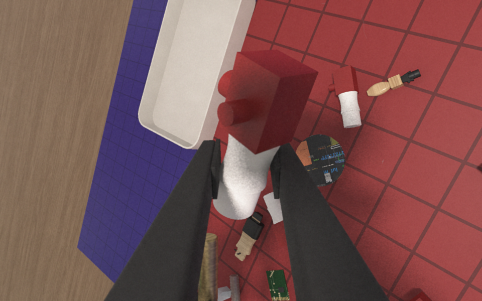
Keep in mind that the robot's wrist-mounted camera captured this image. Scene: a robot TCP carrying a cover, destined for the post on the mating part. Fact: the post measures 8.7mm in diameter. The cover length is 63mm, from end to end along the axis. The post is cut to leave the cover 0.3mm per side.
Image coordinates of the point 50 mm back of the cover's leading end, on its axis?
(267, 98)

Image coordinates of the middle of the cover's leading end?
(233, 204)

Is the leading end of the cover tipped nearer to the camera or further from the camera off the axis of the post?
Further

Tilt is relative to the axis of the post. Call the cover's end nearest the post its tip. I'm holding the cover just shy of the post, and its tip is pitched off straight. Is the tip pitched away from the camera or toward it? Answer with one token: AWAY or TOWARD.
AWAY

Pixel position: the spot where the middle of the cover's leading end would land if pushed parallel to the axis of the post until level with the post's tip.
(233, 237)

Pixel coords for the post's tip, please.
(208, 236)

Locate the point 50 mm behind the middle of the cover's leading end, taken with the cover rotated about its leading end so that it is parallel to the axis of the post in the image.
(235, 82)

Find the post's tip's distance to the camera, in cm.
14.6 cm

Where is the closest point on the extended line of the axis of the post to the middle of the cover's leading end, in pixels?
(208, 203)

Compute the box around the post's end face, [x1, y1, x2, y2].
[199, 233, 216, 240]

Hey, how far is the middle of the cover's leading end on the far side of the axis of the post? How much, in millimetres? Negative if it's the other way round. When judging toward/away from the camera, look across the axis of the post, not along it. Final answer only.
-1.4

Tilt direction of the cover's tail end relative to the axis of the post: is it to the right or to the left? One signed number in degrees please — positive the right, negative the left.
11

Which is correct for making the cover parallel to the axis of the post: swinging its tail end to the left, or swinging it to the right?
Left

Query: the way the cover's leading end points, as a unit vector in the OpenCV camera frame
[-0.24, 0.80, 0.55]
